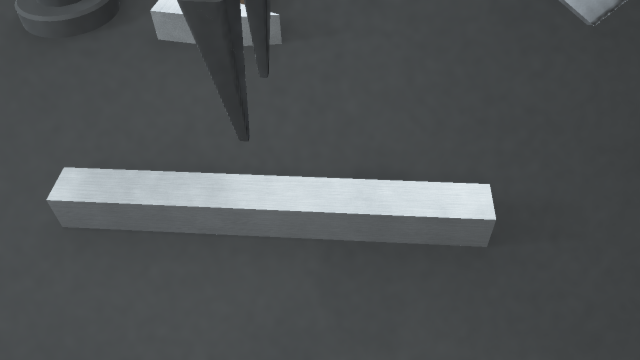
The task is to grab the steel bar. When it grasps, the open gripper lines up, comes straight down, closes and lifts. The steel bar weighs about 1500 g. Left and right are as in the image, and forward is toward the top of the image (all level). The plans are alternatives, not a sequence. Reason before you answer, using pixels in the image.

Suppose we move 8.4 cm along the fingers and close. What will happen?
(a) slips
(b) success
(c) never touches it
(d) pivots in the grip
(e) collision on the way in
Open fingertips: (262, 242) and (276, 183)
Their height above the table: 1.0 cm
Way in: clear.
The fingers overlap it by 1.6 cm from their tips.
Width at the pads: 2.7 cm
Once gripped, the pads press on it head-on.
Weight: about 1500 g
Center of mass: (270, 206), 0.1 cm horizontally from the middle of where it's gripped
The pads can hold that.
Answer: b

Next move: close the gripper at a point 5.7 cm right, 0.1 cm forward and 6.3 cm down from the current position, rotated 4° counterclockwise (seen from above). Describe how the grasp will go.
Open fingertips: (363, 217) and (363, 157)
Their height above the table: 3.2 cm
Way in: clear.
Between the pads: nothing. They close 0.5 cm short of it.
Answer: The fingers miss it, and close on air.

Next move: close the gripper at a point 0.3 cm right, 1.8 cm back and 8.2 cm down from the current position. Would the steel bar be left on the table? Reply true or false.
Open fingertips: (264, 266) and (278, 202)
Their height above the table: 1.2 cm
Way in: a finger hits the steel bar at (280, 187).
Answer: true

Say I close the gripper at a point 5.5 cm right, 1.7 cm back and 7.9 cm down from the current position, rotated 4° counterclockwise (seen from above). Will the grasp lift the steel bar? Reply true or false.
Open fingertips: (361, 261) and (361, 197)
Their height above the table: 1.5 cm
Way in: a finger hits the steel bar at (365, 185).
Answer: false
